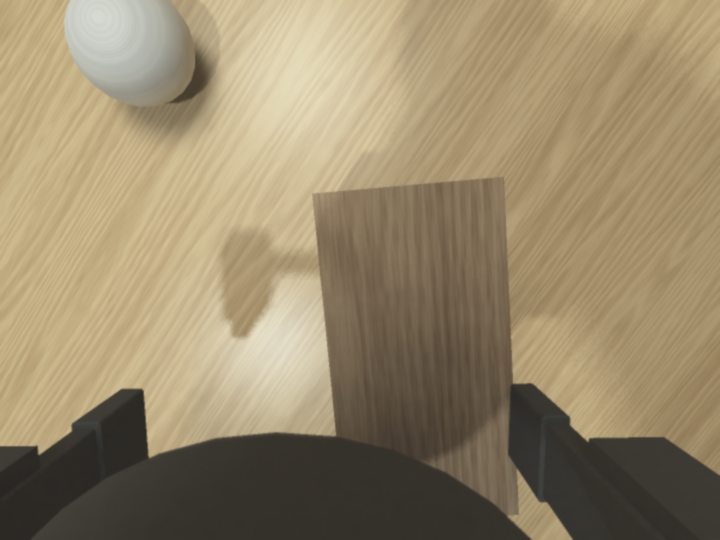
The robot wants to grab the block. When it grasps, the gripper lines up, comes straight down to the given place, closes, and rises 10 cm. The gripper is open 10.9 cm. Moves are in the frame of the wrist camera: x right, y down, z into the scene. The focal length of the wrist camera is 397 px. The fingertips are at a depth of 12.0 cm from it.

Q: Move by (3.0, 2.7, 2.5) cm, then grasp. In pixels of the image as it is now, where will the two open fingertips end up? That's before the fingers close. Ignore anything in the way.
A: (267, 473) and (565, 468)

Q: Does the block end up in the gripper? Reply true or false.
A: true

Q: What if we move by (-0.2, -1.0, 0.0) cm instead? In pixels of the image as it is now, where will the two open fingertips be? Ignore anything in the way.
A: (141, 392) and (502, 388)

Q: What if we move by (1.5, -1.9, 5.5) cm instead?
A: (248, 332) and (496, 329)

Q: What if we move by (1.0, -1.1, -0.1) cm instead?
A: (180, 390) and (543, 385)

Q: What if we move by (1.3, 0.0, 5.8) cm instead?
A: (246, 374) and (489, 371)

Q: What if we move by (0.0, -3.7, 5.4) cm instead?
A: (213, 292) and (462, 289)

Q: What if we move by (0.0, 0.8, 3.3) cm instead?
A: (193, 411) and (476, 407)
